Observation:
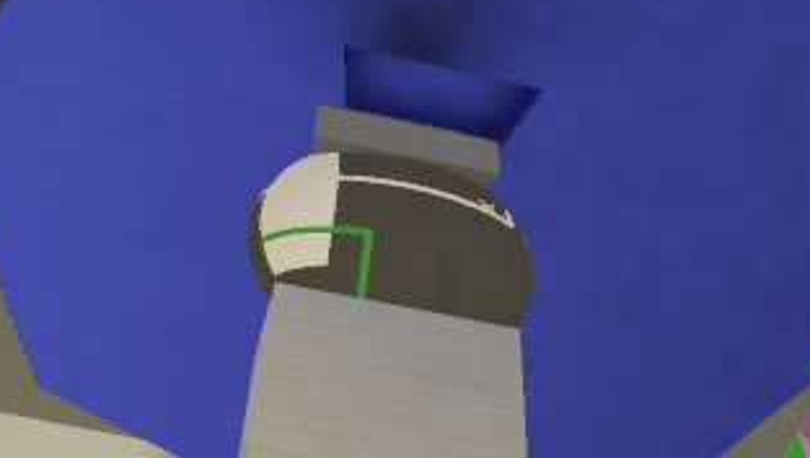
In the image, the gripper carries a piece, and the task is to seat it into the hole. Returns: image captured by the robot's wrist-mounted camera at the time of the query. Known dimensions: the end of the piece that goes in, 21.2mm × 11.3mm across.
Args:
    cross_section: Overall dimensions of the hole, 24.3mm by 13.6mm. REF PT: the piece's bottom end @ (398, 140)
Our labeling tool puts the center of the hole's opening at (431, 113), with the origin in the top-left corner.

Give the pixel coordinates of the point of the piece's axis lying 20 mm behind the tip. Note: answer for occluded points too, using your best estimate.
(391, 264)
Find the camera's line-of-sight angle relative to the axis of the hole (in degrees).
38.7
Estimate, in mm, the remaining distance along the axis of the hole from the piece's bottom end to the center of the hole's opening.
6 mm
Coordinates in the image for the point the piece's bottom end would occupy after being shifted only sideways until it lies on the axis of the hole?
(429, 147)
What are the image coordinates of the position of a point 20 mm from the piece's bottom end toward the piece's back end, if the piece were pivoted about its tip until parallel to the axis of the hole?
(387, 265)
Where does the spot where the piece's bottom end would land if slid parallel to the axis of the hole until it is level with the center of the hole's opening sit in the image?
(401, 106)
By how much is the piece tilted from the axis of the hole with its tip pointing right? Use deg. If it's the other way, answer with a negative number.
-1.2
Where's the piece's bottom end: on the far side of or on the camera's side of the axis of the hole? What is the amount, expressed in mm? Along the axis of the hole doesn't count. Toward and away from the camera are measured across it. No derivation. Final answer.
1 mm to the camera's side
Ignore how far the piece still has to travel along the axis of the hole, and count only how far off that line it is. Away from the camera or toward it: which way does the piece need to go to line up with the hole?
away
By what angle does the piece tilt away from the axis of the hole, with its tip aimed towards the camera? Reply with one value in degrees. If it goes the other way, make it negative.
-0.5
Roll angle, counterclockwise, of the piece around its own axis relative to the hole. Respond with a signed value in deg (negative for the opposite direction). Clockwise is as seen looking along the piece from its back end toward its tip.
-0.2
